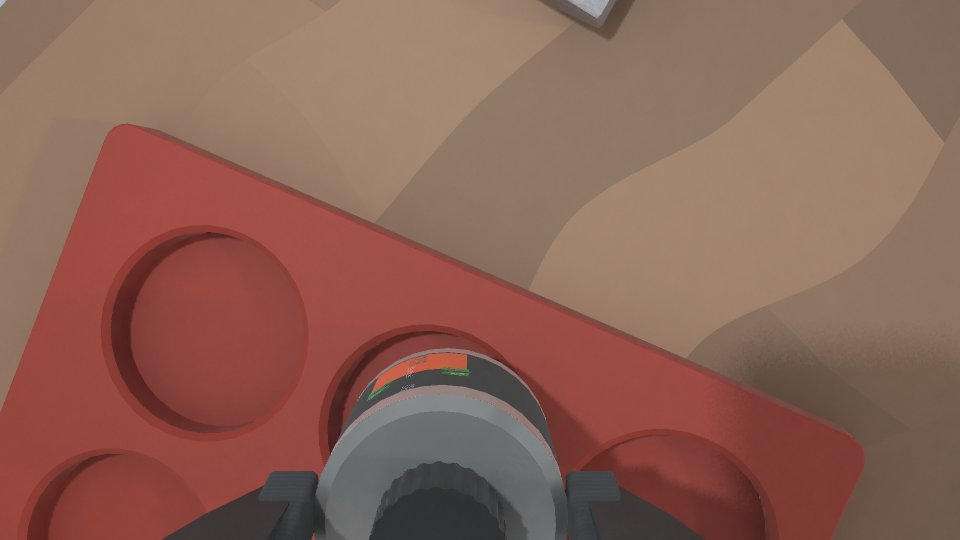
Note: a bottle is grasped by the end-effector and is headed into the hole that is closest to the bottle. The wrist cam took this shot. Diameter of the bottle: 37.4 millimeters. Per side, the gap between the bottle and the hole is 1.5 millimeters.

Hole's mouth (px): (426,435)
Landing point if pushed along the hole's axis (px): (457,435)
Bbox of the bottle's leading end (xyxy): [357, 357, 538, 534]
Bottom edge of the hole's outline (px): (426,538)
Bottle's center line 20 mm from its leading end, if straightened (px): (427,471)
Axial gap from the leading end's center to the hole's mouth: 10.7 mm
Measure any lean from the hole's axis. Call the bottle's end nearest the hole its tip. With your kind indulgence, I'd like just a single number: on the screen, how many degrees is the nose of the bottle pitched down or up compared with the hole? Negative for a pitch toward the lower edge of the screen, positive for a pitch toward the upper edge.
+4°
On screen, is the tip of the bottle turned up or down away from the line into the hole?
up
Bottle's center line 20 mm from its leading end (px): (444,479)
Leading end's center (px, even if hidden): (447,446)
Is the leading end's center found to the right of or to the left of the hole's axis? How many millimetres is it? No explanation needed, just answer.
5.9 mm right
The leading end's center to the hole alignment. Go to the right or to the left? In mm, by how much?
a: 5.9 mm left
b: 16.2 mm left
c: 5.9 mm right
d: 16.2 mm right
a
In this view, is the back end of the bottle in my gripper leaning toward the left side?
No
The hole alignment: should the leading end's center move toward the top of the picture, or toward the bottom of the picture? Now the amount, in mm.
0.2 mm down
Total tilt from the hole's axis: 9 deg
